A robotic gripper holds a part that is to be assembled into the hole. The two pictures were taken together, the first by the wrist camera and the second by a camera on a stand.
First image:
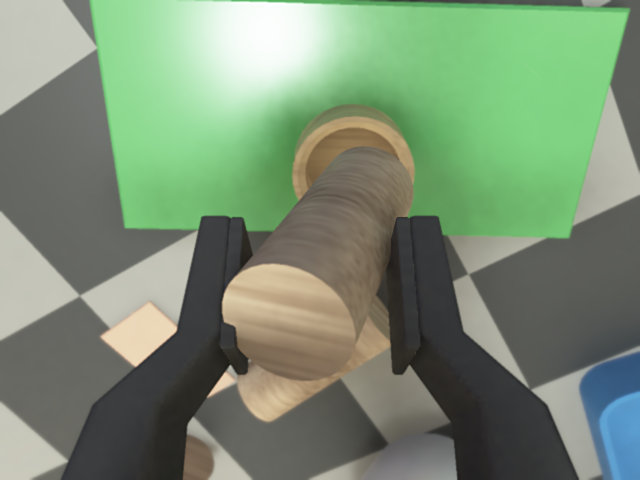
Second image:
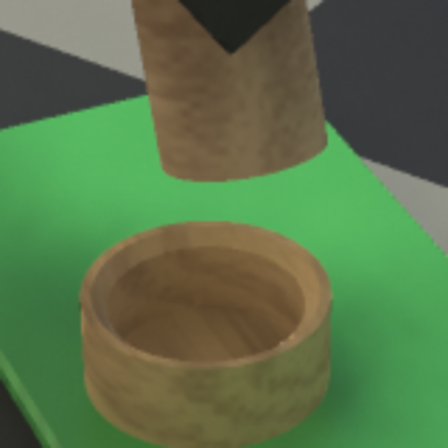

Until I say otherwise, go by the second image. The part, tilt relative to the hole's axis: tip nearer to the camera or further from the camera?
nearer
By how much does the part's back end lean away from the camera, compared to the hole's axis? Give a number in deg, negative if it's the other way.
16
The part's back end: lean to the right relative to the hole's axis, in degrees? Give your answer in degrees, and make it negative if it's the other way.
-8
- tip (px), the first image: (367, 190)
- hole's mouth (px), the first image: (353, 176)
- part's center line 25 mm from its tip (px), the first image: (337, 240)
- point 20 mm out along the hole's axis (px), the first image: (357, 206)
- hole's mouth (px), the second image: (206, 291)
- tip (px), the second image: (244, 152)
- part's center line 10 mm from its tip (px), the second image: (232, 77)
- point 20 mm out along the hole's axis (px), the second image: (203, 165)
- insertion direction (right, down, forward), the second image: [-0.03, 0.81, 0.59]
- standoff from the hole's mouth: 21.7 mm
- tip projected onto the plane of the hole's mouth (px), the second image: (245, 289)
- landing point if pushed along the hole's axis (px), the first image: (361, 159)
